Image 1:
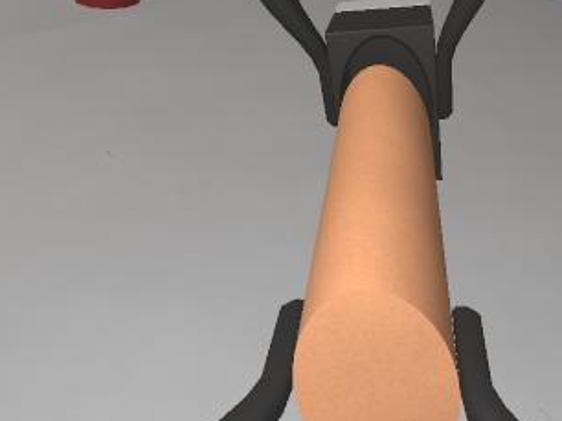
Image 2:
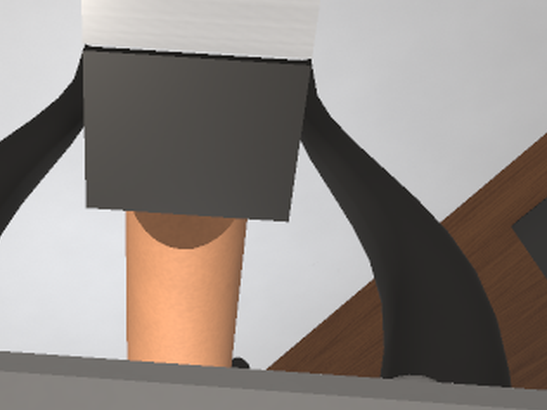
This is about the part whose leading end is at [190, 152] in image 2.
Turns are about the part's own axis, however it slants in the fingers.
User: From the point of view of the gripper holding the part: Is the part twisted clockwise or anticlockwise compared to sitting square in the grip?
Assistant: anticlockwise
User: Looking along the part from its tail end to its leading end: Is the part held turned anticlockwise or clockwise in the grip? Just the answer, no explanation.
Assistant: anticlockwise
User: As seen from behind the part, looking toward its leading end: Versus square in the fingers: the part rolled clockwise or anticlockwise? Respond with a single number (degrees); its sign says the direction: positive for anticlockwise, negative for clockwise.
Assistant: 8.6
